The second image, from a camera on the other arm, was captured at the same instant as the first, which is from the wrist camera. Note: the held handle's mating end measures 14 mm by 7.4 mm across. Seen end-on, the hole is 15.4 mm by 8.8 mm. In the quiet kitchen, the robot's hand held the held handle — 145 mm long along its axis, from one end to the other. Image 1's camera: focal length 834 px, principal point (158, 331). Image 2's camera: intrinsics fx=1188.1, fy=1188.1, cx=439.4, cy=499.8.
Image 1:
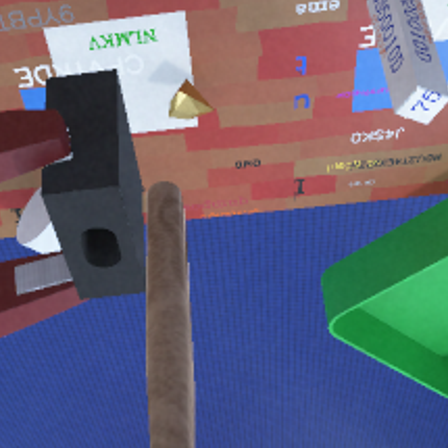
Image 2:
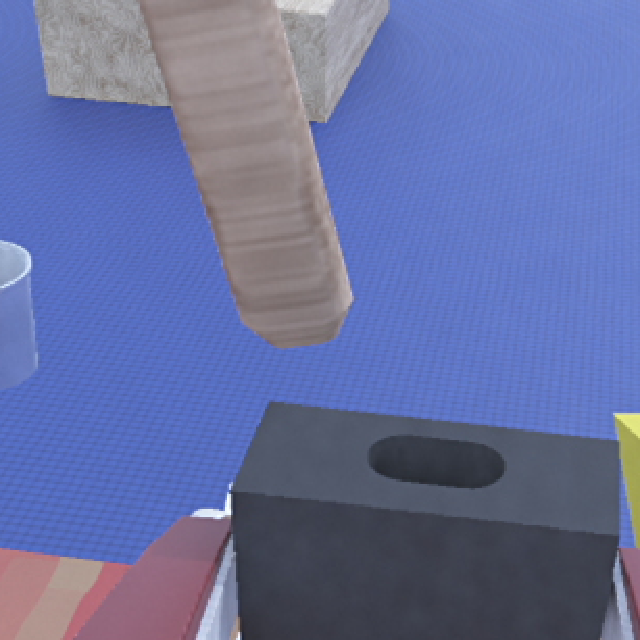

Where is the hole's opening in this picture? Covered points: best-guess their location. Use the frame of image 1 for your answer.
(100, 248)
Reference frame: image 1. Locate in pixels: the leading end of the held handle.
(166, 198)
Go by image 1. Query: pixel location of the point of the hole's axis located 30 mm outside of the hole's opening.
(101, 355)
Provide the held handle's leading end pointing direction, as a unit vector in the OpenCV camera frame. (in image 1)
[-0.01, -0.69, 0.73]
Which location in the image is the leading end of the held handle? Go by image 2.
(304, 337)
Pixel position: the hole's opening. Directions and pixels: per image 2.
(436, 460)
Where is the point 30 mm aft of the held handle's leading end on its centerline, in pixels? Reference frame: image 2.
(233, 92)
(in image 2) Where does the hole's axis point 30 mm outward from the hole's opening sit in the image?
(452, 204)
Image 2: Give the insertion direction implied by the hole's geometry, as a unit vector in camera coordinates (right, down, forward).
[-0.05, 0.79, 0.61]
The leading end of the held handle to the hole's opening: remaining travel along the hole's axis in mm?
3 mm
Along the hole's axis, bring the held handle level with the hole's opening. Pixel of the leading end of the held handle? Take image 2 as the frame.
(305, 359)
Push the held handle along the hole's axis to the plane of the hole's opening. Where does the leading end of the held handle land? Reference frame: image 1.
(165, 187)
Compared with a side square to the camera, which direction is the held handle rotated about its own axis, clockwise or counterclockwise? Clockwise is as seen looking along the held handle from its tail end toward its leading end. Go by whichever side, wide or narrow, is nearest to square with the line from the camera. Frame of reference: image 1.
Counterclockwise
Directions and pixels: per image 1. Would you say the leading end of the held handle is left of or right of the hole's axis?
Right
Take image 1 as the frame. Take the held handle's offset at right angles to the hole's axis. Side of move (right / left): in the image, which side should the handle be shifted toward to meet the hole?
Left
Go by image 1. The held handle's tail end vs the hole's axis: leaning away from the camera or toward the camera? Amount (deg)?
Toward, 14°
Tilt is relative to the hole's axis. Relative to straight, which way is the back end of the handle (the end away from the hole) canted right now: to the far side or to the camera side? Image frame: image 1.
Camera side
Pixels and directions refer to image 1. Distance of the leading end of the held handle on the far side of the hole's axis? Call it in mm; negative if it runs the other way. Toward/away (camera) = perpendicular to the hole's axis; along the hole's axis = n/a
-21
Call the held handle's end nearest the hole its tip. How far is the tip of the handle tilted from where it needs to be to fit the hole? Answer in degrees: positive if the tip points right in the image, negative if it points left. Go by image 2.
+14°
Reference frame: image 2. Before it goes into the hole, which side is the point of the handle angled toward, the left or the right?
It's angled toward the right.
